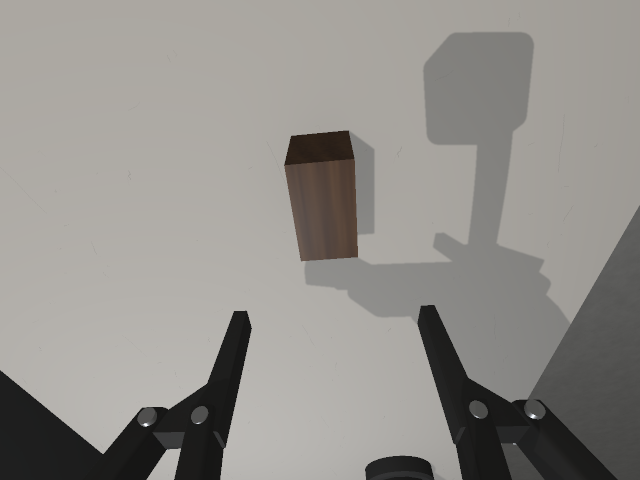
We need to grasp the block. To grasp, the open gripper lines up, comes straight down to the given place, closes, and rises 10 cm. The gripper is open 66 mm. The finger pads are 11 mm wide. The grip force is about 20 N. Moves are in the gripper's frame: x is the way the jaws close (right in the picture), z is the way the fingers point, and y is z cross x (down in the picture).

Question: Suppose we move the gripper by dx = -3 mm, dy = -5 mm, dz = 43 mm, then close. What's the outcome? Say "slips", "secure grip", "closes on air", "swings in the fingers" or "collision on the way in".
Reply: closes on air

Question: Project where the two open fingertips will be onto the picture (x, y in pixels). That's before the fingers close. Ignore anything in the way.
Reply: [258, 243] and [392, 238]

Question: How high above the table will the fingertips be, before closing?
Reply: 41 mm
